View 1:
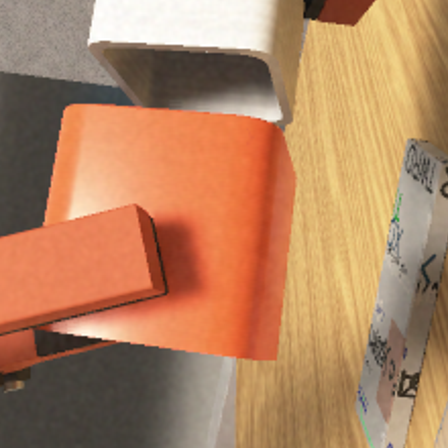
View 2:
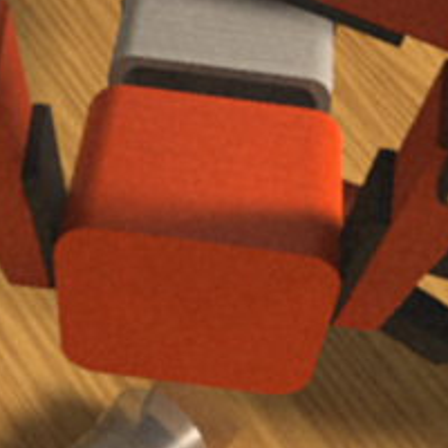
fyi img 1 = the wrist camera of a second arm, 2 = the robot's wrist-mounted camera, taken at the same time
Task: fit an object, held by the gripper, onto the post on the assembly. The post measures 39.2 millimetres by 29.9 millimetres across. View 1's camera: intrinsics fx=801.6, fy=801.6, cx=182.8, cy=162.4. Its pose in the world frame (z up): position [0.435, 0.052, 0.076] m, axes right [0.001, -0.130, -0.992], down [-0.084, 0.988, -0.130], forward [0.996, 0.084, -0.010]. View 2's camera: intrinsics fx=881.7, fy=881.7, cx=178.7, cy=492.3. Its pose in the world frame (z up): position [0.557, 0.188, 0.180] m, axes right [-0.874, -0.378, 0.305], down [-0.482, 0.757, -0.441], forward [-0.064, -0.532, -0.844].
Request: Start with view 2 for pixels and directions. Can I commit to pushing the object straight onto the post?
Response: Yes. It's lined up and straight, so slide it straight on.
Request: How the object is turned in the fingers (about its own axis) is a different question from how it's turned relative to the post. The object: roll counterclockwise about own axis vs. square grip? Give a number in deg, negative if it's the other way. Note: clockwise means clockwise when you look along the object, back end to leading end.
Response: 0
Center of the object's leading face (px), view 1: (190, 146)
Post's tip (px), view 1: (199, 88)
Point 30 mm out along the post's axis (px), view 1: (174, 262)
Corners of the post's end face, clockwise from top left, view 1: (79, 39), (275, 50), (294, 127), (143, 115)
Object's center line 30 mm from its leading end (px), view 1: (165, 327)
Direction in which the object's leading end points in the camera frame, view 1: [0.14, -0.97, 0.21]
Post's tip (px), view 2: (213, 141)
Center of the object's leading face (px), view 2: (208, 179)
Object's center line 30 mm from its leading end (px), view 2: (192, 306)
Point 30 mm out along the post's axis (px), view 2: (198, 259)
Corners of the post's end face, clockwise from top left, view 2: (107, 51), (337, 81), (303, 216), (107, 191)
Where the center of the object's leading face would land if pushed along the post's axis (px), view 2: (213, 141)
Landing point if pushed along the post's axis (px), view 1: (199, 88)
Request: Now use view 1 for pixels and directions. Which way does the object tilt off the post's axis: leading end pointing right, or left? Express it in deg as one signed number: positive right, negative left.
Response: 0
